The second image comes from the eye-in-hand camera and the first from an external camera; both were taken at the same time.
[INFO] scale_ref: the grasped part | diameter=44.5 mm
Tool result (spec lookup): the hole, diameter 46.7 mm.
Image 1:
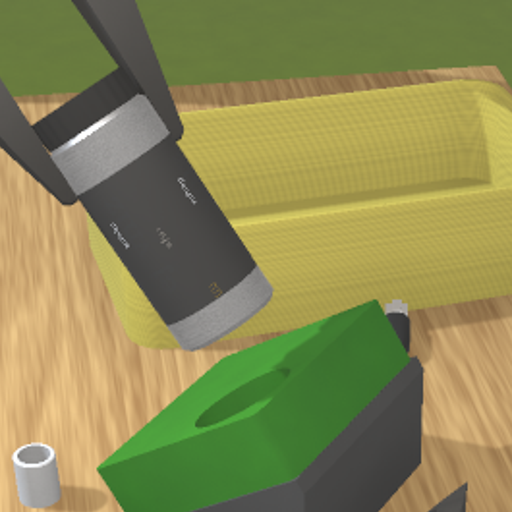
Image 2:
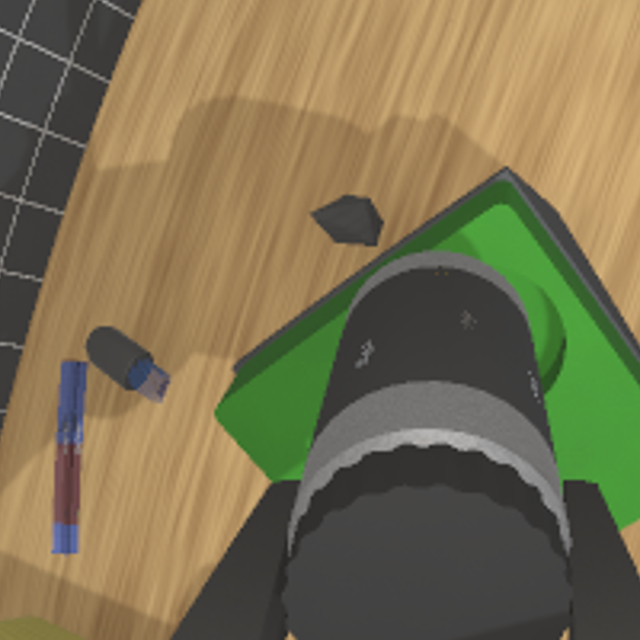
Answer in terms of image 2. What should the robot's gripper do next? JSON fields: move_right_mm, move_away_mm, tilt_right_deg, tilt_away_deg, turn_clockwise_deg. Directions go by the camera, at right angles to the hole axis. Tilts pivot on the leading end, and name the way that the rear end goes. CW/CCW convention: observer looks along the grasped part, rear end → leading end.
{"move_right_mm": 11.2, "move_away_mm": 13.0, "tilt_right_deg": -3, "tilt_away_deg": 0, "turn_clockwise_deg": 0}
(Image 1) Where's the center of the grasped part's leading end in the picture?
(230,322)
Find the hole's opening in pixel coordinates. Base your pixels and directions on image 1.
(242,397)
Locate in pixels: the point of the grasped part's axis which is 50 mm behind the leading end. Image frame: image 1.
(159,218)
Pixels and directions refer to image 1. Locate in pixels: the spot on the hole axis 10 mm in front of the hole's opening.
(230,377)
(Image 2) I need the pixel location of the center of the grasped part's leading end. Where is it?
(437,337)
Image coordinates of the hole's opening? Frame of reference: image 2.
(480,345)
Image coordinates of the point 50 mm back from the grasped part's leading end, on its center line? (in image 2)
(433,433)
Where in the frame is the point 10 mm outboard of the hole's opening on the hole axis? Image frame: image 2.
(479,359)
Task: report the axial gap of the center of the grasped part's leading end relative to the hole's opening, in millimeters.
32 mm
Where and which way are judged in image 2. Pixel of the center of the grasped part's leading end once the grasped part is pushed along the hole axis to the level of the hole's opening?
(446,295)
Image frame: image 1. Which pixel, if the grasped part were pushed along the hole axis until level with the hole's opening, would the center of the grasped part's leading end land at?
(269,388)
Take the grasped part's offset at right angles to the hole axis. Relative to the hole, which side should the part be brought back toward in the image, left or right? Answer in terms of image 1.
Left
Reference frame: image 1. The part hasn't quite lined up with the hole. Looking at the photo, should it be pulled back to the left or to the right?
It should be pulled back to the left.
